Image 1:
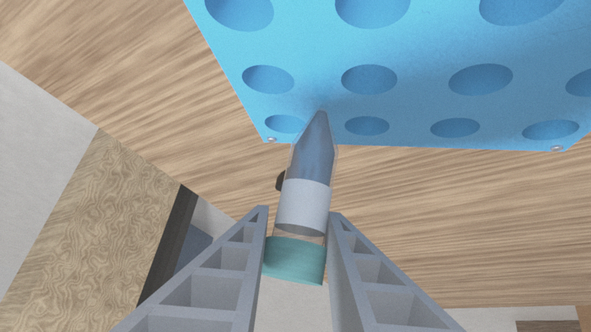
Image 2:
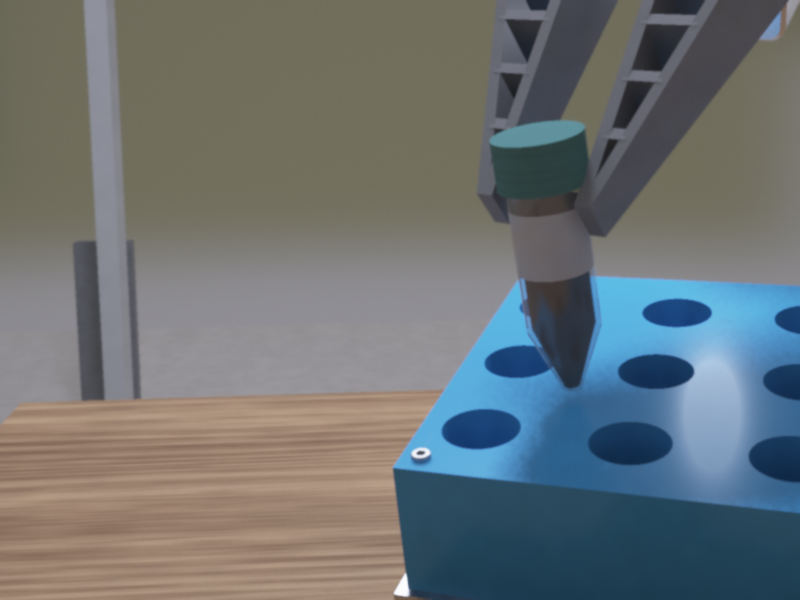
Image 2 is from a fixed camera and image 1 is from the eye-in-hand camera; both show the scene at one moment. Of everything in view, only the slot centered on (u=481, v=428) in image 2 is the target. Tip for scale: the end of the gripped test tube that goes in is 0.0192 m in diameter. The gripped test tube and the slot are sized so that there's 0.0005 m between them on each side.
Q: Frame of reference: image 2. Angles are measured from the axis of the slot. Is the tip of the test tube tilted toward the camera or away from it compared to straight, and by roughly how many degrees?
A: Toward the camera, 2°
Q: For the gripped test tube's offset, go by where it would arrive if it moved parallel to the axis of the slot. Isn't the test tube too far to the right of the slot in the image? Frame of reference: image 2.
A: Yes
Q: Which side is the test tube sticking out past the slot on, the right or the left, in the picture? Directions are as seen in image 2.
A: right
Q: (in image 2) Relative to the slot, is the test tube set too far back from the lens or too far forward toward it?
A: Too far back from the lens, 13.2 mm.
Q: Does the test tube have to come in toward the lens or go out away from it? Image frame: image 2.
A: in
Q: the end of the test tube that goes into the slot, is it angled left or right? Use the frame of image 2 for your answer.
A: right
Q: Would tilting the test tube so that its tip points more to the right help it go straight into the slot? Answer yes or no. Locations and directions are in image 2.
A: no
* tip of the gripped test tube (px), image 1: (322, 110)
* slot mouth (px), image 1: (285, 124)
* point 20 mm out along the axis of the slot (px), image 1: (280, 164)
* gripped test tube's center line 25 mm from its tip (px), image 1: (311, 166)
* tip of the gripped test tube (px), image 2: (572, 387)
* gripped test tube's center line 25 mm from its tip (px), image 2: (560, 299)
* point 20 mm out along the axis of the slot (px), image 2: (474, 358)
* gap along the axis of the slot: 3.0 mm
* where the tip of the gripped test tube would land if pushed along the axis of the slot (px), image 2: (573, 397)
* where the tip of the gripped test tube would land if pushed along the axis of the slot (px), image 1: (322, 104)
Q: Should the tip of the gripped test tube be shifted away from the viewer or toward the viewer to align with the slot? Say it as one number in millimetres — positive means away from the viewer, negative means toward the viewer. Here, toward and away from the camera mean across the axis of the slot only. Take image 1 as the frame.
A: 22.9
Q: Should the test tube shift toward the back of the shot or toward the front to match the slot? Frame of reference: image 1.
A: Toward the back
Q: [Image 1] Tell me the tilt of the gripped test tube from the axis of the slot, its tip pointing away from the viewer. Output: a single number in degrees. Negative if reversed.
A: 0
